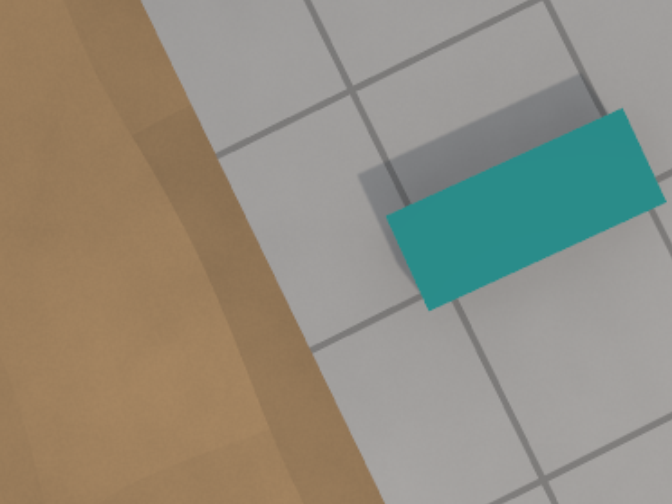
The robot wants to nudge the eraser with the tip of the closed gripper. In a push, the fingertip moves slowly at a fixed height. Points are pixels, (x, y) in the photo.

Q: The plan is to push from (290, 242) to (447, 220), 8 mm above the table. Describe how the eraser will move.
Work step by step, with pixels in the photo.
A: In the photo, it goes mostly right.
The center of mass is at (523, 210).
The push's line passes through the center of mass.
Pushing right, through the center of mass, slides it with almost no turn.
Answer: It slides along with almost no turn.
